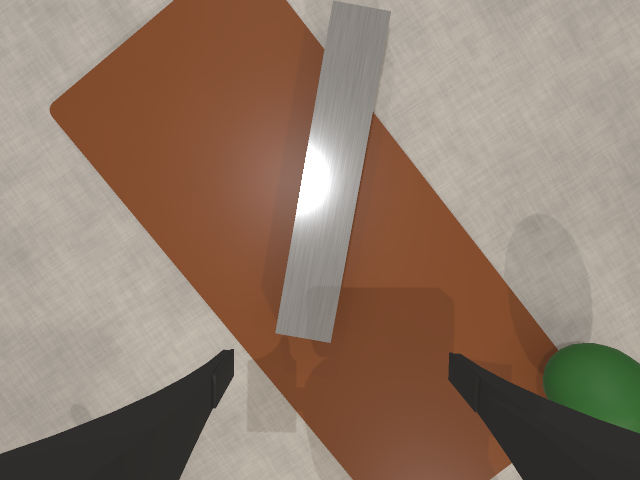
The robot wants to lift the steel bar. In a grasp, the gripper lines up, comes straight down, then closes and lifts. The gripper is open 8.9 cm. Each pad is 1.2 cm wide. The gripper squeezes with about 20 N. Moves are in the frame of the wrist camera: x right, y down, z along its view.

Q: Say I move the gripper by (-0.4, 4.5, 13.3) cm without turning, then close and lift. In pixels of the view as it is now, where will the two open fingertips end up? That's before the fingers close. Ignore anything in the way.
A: (271, 357) and (381, 359)

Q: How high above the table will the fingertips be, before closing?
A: 0.9 cm

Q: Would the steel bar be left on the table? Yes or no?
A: Yes

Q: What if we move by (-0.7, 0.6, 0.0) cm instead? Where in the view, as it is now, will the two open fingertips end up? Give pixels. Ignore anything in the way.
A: (216, 377) and (431, 380)
